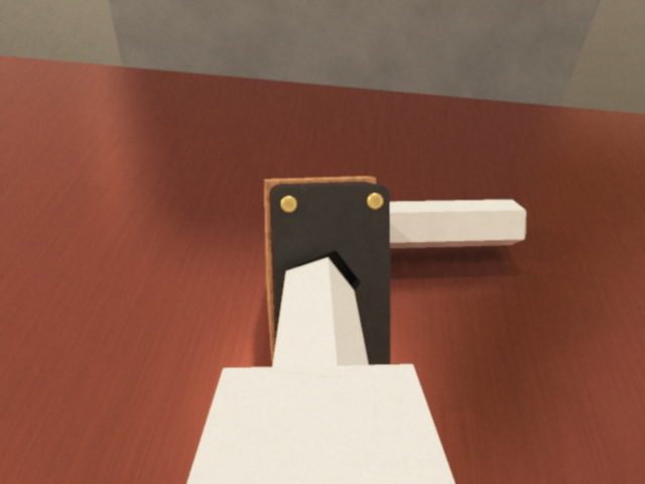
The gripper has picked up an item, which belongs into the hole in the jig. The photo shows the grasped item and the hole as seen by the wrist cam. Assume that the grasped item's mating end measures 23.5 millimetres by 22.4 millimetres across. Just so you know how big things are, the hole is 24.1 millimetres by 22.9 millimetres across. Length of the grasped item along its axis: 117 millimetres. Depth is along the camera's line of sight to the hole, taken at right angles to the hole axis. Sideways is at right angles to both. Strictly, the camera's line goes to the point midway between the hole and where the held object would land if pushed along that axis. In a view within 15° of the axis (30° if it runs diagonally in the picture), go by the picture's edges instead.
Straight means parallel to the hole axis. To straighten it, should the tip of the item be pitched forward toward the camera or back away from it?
The tip should be pitched back away from the camera.
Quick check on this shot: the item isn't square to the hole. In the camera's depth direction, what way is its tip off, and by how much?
Toward the camera, 3.0°
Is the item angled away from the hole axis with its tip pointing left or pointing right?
Right
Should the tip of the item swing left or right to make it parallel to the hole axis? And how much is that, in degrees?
Left, 9.5°
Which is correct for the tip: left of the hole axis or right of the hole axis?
Left
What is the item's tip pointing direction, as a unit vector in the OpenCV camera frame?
[-0.02, -0.28, 0.96]
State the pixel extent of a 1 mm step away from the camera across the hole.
2.8
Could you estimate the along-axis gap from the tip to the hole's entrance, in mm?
6 mm
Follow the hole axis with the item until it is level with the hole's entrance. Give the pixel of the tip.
(314, 286)
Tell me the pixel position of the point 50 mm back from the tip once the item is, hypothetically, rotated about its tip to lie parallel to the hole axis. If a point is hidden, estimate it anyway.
(342, 339)
